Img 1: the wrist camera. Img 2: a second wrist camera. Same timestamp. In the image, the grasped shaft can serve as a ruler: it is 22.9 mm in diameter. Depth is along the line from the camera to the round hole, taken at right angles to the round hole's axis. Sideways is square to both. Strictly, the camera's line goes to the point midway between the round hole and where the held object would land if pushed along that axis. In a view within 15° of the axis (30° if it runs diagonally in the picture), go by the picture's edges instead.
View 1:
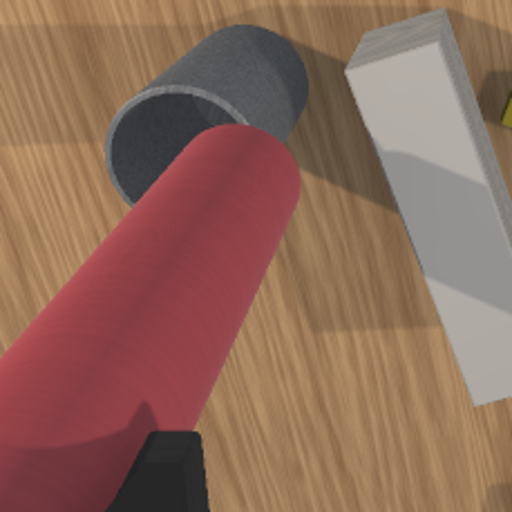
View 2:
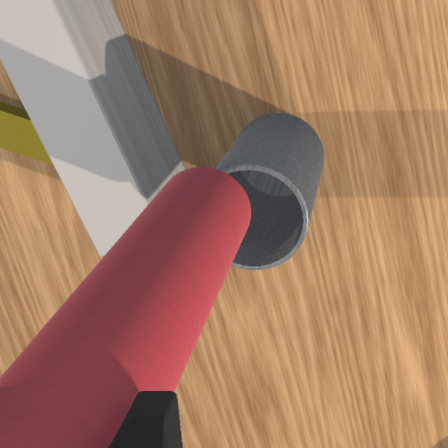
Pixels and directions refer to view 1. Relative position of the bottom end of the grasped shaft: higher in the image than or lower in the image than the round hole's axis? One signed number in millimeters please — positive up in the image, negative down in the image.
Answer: -3.4
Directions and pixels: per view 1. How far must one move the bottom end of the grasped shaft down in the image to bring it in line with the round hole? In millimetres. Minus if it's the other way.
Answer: -3.4
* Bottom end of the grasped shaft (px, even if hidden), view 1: x=241, y=177
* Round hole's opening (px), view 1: x=182, y=160
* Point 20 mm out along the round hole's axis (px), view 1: x=143, y=205
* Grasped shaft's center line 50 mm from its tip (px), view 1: x=145, y=325
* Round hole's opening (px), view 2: x=251, y=219
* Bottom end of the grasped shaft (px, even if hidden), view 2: x=207, y=207
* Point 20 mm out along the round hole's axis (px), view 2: x=234, y=256
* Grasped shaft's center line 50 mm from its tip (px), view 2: x=136, y=319
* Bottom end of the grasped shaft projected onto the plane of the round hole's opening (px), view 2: x=207, y=206
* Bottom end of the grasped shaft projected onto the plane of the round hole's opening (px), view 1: x=241, y=177
